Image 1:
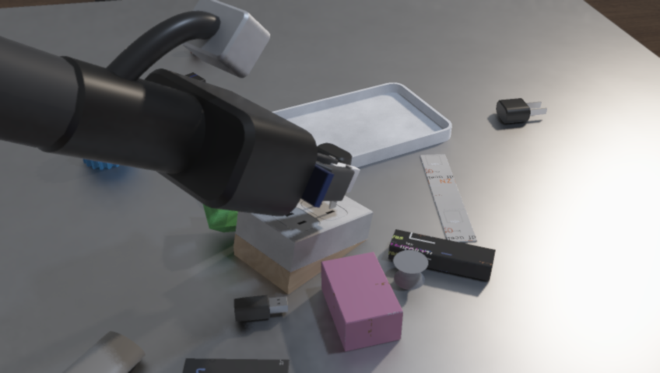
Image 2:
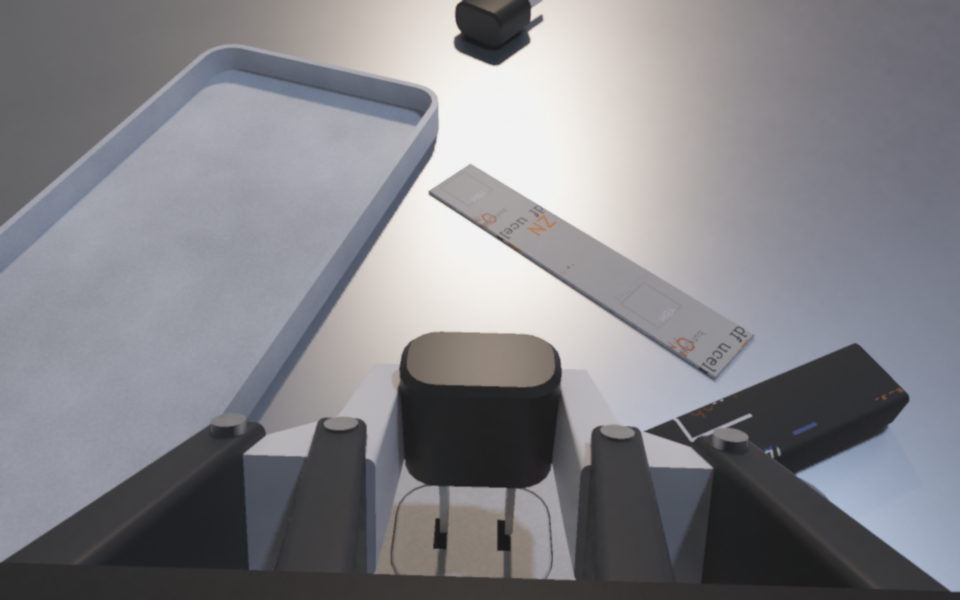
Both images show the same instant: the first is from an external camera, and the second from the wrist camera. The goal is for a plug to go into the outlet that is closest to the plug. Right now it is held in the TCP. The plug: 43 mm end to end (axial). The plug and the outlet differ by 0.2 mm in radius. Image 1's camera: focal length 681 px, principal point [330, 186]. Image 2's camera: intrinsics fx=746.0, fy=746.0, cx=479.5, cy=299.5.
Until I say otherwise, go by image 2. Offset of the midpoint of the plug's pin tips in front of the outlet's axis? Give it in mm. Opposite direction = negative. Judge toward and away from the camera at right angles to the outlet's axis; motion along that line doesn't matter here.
-0.4
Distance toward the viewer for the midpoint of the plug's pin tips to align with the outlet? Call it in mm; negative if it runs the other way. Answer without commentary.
0.4
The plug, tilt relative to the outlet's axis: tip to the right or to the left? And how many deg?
0°
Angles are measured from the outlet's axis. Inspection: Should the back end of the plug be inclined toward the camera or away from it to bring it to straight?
The back end should be inclined 2° away from the camera.
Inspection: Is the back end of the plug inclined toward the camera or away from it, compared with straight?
The back end is inclined 2° toward the camera.
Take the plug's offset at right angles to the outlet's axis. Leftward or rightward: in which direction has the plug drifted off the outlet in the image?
Rightward
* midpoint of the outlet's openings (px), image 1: [324, 208]
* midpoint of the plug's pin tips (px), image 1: [326, 204]
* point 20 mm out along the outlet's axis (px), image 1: [328, 183]
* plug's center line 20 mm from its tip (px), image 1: [329, 179]
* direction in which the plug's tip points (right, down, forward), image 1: [-0.14, 0.88, 0.46]
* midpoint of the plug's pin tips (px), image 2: [476, 521]
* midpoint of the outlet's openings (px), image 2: [472, 534]
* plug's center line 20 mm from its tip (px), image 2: [478, 453]
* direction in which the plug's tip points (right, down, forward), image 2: [-0.02, 0.80, 0.60]
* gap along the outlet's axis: 3.6 mm
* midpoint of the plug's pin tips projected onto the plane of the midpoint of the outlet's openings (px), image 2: [476, 532]
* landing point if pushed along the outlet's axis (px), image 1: [325, 208]
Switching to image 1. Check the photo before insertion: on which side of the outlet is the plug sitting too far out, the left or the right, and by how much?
The right, 0.9 mm
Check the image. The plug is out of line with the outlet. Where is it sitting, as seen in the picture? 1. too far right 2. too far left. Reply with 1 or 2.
1
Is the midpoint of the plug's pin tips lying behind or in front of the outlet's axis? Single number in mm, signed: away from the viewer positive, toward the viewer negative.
-0.2
